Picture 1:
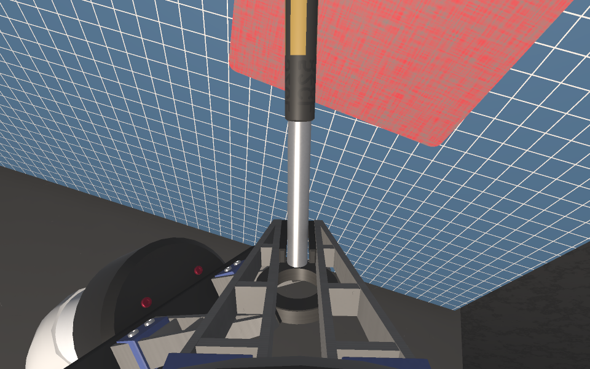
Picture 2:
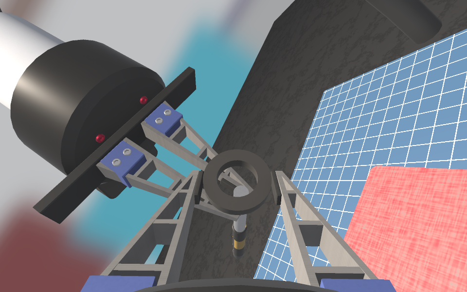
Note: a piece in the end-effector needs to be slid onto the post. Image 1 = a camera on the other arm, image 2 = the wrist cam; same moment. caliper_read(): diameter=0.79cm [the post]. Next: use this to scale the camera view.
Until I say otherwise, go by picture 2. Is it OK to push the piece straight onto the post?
Yes. It's lined up and straight, so guide it straight on.

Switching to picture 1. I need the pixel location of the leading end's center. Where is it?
(296, 282)

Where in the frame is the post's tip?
(297, 261)

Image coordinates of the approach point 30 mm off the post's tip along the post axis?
(296, 324)

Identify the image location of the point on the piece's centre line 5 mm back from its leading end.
(296, 293)

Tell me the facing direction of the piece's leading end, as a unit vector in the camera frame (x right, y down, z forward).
[0.00, -0.94, -0.33]

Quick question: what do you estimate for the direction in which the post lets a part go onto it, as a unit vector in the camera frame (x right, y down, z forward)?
[0.01, -0.95, -0.33]

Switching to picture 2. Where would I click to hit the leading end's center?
(237, 183)

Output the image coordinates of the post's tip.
(241, 192)

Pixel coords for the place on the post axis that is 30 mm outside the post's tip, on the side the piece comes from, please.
(242, 161)

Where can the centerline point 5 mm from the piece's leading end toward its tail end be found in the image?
(237, 178)

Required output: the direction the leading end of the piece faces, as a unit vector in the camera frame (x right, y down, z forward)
[0.01, 0.57, 0.82]

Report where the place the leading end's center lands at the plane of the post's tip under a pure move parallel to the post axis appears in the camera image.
(237, 190)

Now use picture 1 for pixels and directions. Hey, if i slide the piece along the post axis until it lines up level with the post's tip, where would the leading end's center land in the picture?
(297, 265)

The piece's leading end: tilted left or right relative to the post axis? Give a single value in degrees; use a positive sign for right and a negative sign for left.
0
